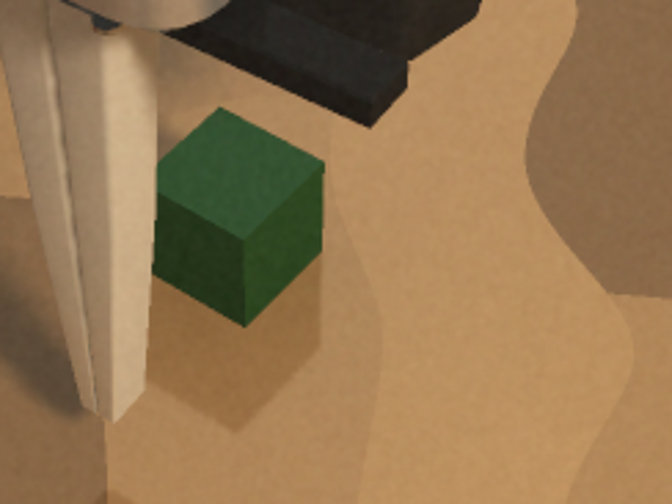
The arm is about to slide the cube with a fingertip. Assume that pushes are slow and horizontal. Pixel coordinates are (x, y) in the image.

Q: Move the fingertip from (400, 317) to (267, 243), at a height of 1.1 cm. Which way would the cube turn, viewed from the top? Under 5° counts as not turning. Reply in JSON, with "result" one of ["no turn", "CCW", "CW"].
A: {"result": "no turn"}
